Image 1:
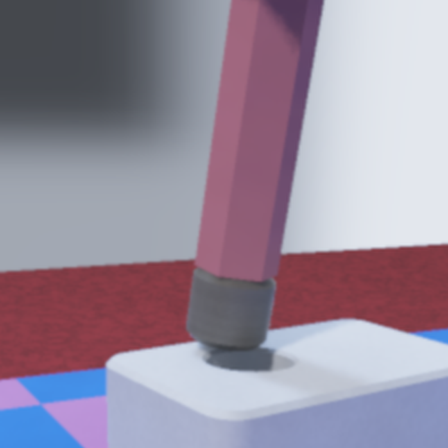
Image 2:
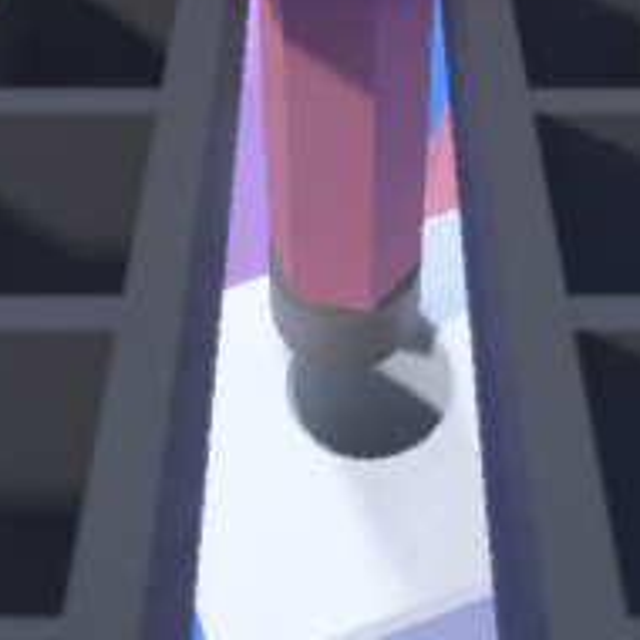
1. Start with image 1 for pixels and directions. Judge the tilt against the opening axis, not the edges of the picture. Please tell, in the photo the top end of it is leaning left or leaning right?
right
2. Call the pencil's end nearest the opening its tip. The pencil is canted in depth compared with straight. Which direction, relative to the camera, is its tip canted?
Away from the camera
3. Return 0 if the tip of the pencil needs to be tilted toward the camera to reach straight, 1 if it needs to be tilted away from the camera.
0
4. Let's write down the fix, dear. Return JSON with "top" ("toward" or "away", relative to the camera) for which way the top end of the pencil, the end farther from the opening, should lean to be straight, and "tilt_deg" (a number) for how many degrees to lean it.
{"top": "away", "tilt_deg": 3}
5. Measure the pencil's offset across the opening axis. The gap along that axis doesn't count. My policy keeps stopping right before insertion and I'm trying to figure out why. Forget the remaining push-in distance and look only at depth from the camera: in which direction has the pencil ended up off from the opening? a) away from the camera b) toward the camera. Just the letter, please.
a
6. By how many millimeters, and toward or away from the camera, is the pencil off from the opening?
4.2 mm away from the camera.
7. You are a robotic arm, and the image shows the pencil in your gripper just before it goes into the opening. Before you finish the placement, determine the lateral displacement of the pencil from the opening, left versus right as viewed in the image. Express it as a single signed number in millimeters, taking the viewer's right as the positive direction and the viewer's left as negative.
-3.2 mm
